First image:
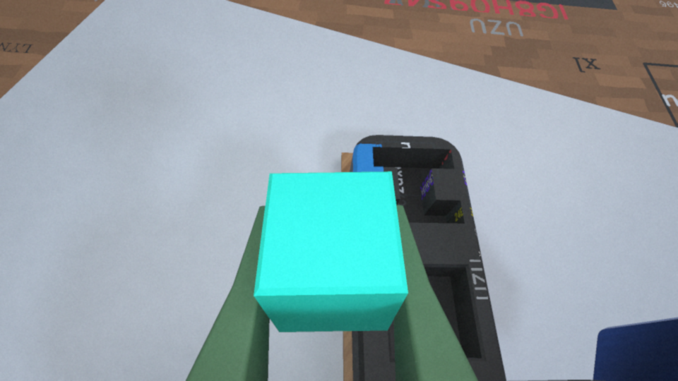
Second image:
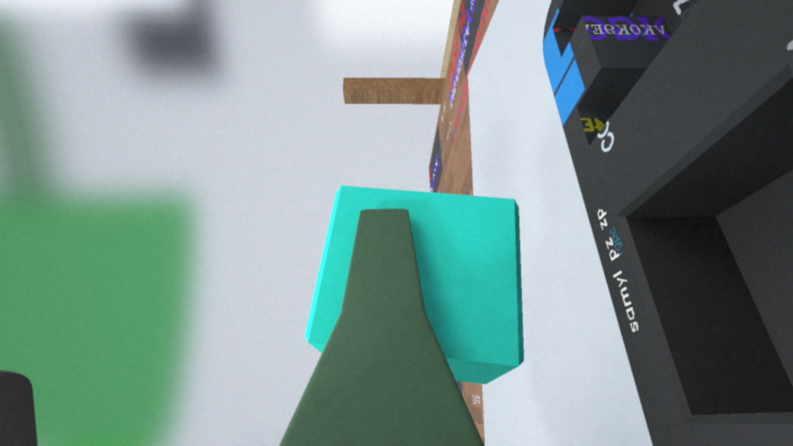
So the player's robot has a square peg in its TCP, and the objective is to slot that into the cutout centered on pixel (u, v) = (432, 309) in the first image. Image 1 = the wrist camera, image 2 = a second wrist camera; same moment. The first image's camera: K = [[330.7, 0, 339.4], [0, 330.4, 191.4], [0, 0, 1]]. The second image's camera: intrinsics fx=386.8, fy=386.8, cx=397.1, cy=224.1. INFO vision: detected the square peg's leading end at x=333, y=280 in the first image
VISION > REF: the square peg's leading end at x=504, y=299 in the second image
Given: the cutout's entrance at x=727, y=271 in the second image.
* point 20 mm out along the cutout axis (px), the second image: x=572, y=273
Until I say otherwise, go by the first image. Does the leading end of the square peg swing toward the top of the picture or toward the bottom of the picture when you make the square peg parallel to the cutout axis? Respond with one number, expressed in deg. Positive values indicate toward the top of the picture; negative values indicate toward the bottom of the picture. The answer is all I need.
8
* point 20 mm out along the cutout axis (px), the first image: x=452, y=302
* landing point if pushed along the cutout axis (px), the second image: x=579, y=298
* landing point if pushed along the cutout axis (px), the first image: x=330, y=289
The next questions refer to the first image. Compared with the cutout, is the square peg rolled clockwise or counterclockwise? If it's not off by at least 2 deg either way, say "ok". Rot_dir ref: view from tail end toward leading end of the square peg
ok
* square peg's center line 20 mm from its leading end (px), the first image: x=332, y=255
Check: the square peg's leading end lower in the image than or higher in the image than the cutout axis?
higher
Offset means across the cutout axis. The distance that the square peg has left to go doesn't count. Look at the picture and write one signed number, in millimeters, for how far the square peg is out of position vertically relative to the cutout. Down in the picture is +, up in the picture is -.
-7.0 mm
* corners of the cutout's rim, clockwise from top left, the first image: x=385, y=266, x=466, y=266, x=483, y=358, x=392, y=359
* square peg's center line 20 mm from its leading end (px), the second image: x=414, y=290
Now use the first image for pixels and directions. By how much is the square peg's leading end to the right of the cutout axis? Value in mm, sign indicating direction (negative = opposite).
-37.8
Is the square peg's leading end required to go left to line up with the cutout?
no
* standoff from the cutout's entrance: 16.9 mm
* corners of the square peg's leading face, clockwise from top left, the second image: x=519, y=207, x=524, y=360, x=491, y=379, x=492, y=262
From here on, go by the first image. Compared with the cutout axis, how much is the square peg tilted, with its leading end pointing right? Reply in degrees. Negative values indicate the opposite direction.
4
